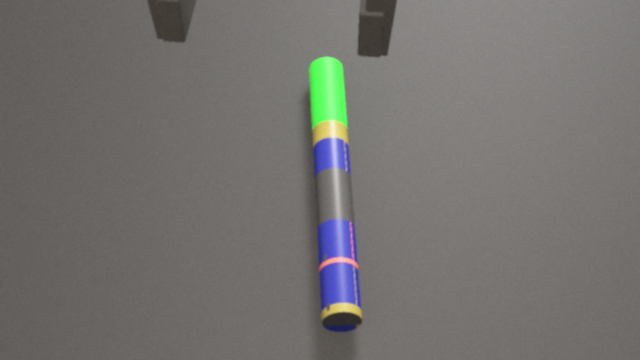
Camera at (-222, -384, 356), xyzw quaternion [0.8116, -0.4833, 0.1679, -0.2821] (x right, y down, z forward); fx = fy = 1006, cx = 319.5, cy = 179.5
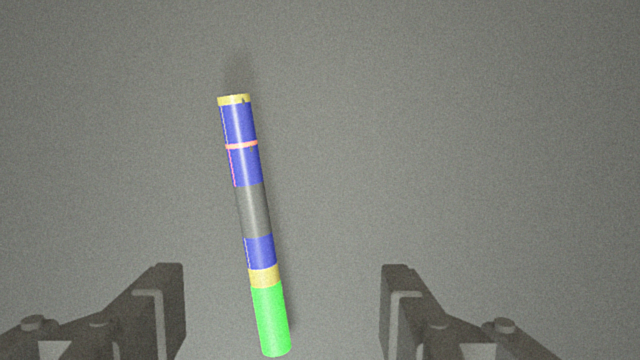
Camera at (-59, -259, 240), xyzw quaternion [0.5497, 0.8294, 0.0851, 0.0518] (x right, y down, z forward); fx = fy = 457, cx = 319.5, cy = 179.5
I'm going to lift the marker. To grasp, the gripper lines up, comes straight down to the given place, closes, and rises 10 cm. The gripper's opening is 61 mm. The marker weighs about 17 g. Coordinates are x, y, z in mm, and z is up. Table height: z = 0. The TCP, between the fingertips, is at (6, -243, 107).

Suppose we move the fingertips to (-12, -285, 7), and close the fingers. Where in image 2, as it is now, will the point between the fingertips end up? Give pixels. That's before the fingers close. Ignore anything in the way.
(233, 152)

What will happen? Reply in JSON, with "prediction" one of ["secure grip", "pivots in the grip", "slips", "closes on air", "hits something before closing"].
{"prediction": "secure grip"}
